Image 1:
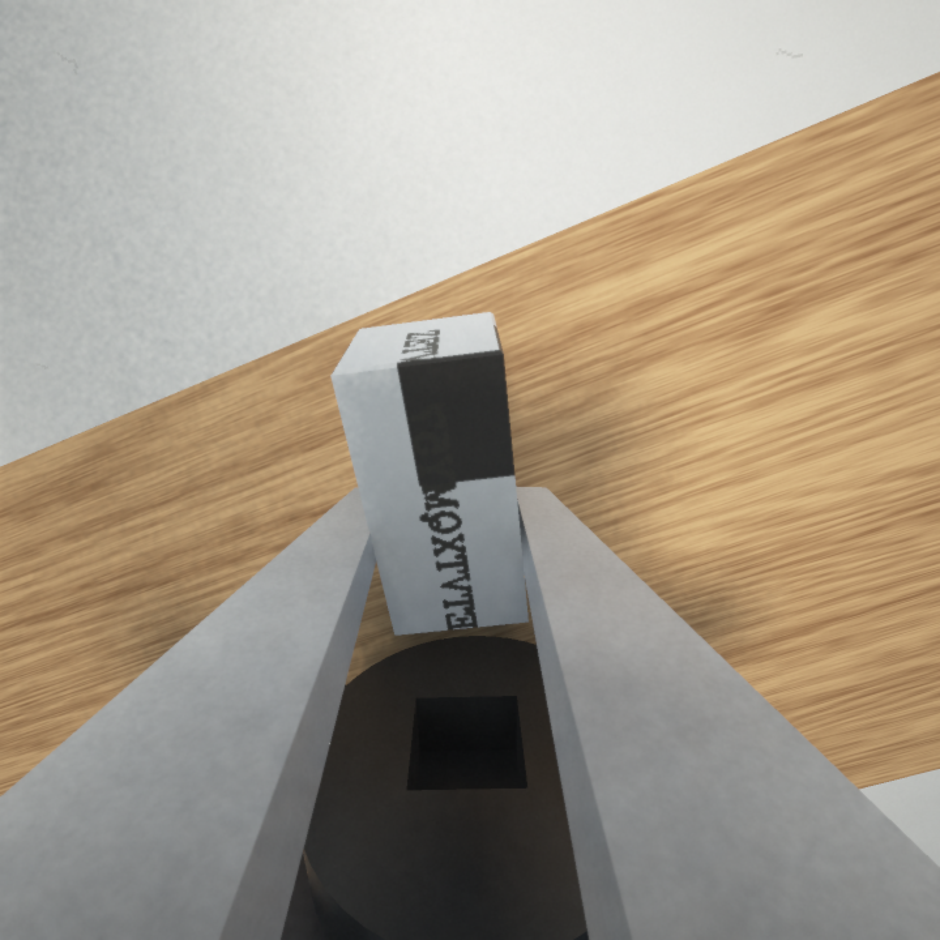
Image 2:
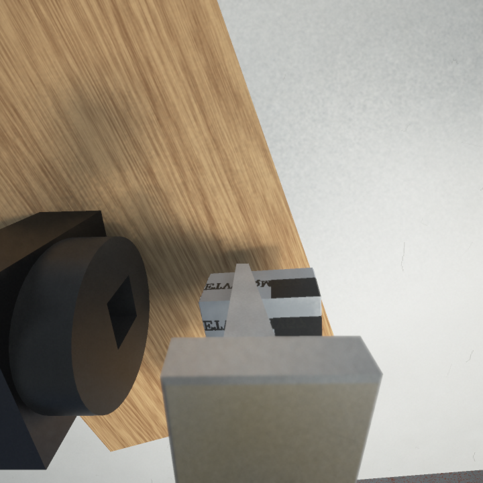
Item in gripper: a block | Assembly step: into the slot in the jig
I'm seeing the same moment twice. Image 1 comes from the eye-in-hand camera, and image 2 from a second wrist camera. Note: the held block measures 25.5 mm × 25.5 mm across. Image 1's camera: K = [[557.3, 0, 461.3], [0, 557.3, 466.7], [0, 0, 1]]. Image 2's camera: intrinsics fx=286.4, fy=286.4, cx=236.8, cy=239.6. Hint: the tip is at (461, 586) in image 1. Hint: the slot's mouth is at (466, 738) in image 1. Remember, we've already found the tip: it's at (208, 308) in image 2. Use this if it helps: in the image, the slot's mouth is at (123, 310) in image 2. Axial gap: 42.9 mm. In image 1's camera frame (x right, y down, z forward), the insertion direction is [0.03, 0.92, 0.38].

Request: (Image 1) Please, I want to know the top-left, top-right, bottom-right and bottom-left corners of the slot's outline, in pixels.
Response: (415, 697), (516, 695), (527, 788), (406, 790)
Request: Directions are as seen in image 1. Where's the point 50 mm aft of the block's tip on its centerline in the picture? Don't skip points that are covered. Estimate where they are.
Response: (423, 355)
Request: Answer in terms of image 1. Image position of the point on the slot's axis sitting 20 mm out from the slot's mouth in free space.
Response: (464, 673)
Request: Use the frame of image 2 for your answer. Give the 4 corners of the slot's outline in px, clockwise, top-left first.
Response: (128, 274), (136, 316), (118, 350), (106, 303)
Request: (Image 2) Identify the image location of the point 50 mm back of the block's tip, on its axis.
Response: (311, 304)
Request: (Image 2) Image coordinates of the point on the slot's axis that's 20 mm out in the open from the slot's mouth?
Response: (163, 309)
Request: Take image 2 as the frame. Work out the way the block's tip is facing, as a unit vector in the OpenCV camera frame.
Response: [-0.98, 0.08, 0.16]
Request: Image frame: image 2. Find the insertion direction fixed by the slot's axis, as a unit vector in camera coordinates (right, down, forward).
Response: [-1.00, 0.02, 0.03]
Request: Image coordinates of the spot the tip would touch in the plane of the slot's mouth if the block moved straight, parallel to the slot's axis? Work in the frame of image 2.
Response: (123, 310)
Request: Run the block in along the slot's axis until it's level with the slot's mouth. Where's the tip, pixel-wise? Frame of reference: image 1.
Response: (465, 738)
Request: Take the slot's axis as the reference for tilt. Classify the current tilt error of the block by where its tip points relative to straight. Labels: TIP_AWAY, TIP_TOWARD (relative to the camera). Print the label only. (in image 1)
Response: TIP_AWAY
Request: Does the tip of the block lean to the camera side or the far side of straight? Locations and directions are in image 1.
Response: It leans to the far side, by 6°.
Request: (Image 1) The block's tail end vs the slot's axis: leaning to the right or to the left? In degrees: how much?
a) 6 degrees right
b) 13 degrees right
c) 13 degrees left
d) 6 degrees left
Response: d
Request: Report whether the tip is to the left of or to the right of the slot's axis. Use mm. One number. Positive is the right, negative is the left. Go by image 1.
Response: -0.2
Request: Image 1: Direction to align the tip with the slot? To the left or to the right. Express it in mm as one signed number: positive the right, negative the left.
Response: 0.2
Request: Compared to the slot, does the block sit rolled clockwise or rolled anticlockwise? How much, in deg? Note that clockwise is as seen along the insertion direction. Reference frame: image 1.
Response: 0 degrees
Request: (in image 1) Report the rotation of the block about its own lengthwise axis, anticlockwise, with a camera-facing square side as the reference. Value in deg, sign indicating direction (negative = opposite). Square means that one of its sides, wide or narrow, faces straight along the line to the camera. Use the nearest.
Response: -6
